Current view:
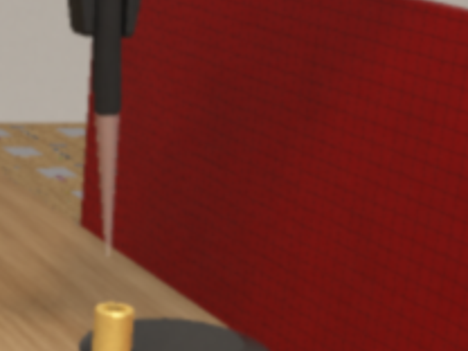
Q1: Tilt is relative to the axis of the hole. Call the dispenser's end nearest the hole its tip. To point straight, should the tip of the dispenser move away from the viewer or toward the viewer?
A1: toward

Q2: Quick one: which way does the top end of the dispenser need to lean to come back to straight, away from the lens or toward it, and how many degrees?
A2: Away from the lens, 6°

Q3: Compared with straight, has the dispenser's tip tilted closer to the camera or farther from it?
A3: Farther from the camera.

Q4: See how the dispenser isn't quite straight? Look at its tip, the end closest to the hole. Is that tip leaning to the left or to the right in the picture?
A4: Right

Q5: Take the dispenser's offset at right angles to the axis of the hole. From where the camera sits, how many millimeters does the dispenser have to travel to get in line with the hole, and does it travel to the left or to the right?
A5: 3 mm, to the right
